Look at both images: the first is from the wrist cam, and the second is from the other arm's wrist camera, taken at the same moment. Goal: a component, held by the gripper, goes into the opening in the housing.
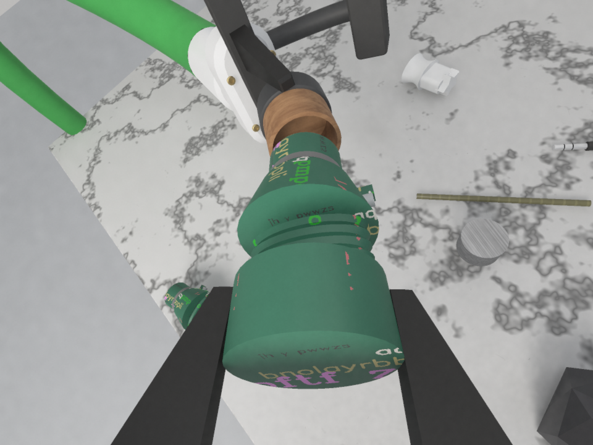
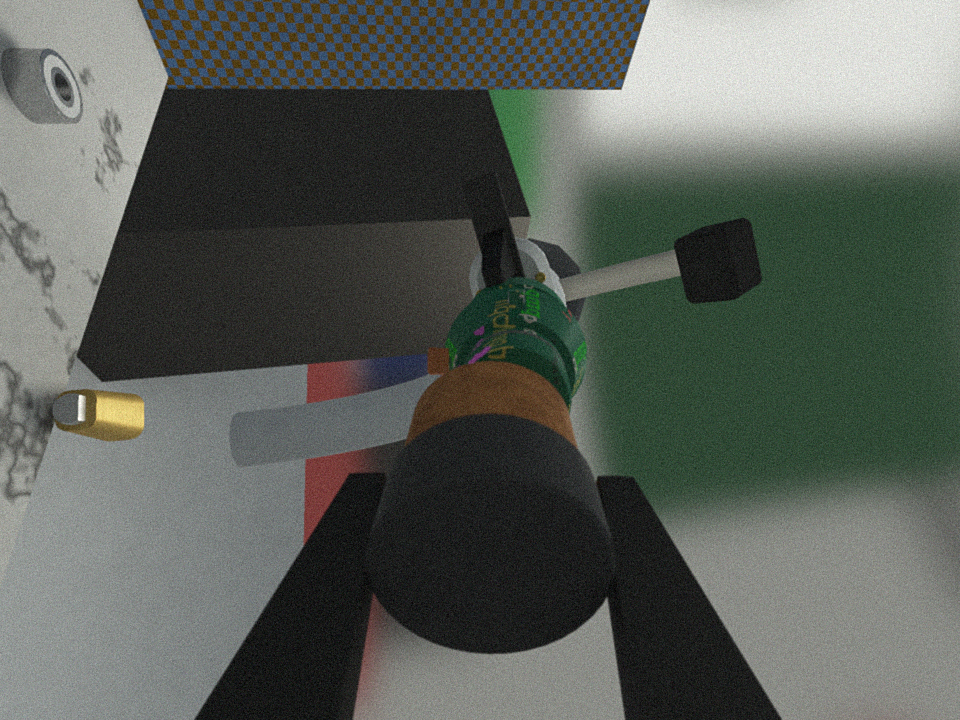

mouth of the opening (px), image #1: (305, 146)
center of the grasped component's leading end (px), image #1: (305, 161)
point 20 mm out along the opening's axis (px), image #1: (314, 172)
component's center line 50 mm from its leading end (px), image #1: (308, 256)
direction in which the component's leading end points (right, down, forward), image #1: [0.00, -0.75, 0.66]
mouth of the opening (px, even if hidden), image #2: (490, 432)
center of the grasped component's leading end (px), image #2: (512, 402)
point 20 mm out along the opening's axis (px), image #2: (491, 389)
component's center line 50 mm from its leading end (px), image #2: (515, 352)
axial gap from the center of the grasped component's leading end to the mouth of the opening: 17.2 mm
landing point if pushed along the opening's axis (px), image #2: (515, 441)
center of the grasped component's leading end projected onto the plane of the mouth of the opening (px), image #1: (297, 139)
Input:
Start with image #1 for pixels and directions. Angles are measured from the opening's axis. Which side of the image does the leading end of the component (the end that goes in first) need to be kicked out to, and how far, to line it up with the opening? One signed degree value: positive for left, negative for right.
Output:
10°
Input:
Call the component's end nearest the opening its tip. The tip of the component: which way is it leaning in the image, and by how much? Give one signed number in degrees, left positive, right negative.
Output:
-10°
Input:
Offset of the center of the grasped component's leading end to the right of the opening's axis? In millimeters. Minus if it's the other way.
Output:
-2.4
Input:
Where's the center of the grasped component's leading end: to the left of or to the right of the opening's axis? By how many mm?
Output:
left, 2.4 mm
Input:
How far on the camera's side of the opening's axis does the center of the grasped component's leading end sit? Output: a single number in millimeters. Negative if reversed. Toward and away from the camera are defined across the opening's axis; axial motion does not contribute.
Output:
5.4
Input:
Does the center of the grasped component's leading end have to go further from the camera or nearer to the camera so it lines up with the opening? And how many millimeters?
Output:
further, 5.4 mm
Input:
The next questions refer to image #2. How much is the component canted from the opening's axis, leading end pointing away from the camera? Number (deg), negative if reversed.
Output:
-10
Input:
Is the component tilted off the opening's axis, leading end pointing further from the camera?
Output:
no
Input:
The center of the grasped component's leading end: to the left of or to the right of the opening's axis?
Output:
right
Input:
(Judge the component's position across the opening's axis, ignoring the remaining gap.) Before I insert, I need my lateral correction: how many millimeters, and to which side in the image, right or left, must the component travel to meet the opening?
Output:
5.4 mm, left
